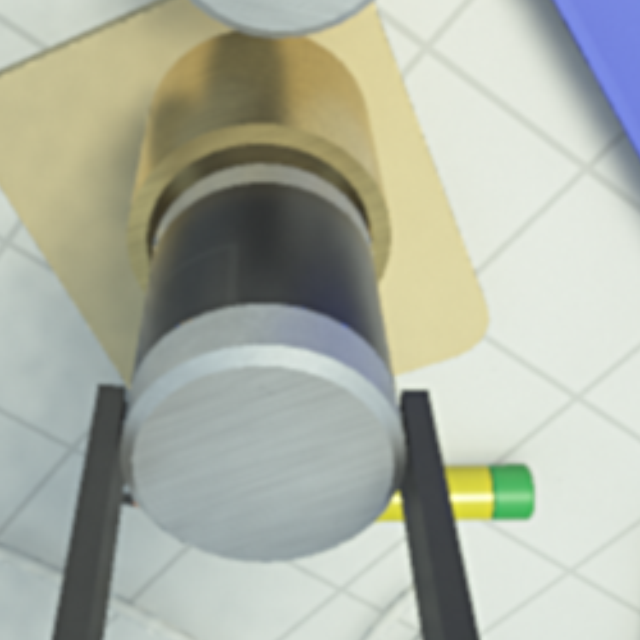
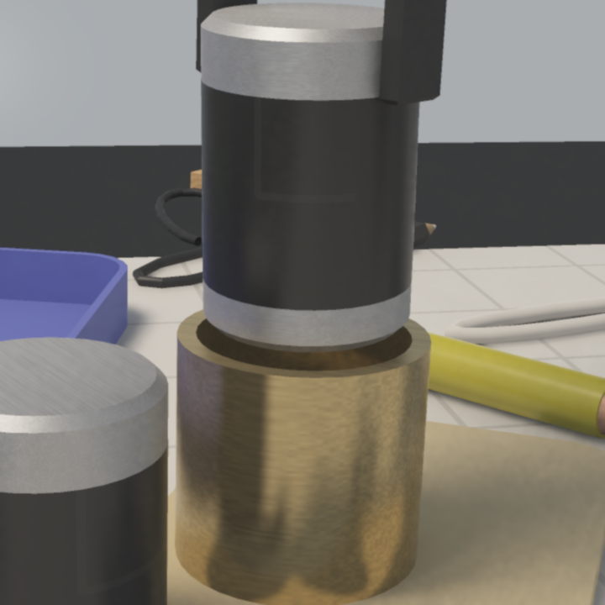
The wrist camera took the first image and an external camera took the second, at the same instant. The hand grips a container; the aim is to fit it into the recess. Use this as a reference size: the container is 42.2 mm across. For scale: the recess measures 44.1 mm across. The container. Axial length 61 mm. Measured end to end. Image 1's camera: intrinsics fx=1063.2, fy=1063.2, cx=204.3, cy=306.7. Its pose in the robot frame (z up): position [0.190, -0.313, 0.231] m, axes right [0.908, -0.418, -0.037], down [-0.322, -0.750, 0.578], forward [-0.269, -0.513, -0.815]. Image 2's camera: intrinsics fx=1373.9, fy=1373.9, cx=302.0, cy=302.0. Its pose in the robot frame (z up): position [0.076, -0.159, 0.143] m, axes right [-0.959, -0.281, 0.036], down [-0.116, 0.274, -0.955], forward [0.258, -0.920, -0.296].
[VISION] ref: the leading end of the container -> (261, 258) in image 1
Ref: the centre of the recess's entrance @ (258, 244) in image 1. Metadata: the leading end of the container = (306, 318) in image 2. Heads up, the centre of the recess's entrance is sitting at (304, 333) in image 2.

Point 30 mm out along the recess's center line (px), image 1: (259, 336)
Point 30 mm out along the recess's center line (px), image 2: (309, 189)
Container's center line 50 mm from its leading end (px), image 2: (310, 74)
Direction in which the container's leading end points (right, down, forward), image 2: [-0.02, 0.94, 0.33]
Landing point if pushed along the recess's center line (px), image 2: (306, 331)
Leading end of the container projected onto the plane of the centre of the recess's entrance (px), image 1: (261, 250)
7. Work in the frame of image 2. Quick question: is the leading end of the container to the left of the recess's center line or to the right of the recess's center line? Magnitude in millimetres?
Right, 0.3 mm
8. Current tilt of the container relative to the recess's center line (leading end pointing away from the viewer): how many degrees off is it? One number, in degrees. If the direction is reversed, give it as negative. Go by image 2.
2
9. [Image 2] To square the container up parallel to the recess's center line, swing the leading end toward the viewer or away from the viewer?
Toward
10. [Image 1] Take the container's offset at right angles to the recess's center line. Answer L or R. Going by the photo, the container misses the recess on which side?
R
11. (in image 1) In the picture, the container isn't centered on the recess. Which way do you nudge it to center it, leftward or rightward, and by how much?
Leftward, 0.6 mm
